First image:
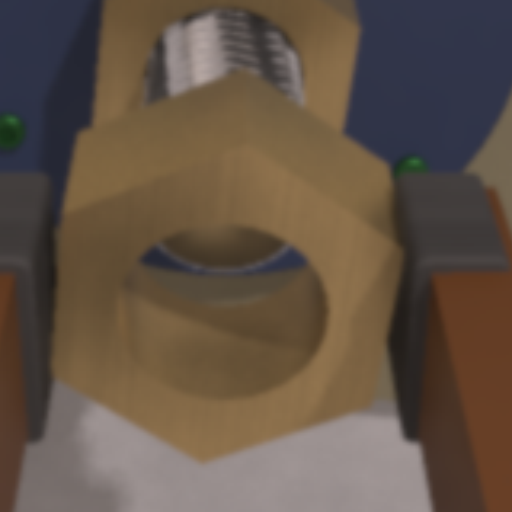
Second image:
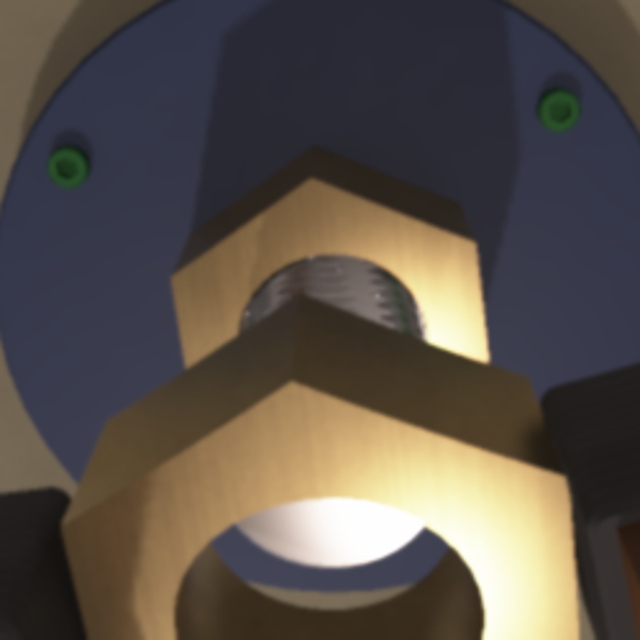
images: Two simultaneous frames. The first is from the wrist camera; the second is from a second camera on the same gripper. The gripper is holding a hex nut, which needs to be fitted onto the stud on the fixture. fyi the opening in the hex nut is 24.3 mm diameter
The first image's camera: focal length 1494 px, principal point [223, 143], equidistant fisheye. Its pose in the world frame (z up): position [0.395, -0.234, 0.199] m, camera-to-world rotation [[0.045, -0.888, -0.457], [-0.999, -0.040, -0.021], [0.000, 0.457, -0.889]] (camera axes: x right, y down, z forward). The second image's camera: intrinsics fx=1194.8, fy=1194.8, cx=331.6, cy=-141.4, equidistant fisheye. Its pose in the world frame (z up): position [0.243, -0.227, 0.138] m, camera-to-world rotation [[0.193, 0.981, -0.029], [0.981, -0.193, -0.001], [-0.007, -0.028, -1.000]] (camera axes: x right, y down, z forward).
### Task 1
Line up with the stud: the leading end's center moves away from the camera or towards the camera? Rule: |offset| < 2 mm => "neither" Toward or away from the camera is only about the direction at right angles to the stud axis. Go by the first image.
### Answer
neither
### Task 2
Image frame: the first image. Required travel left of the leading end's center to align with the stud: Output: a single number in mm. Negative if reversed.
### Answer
0
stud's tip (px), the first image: [224, 199]
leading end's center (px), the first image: [223, 225]
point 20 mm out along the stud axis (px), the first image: [224, 282]
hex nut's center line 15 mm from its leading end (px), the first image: [223, 289]
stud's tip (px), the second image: [331, 475]
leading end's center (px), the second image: [331, 506]
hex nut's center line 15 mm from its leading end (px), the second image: [330, 591]
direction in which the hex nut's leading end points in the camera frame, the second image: [0.00, 0.03, 1.00]
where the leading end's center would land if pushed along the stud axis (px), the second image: [331, 474]
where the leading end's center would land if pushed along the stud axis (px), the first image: [223, 200]
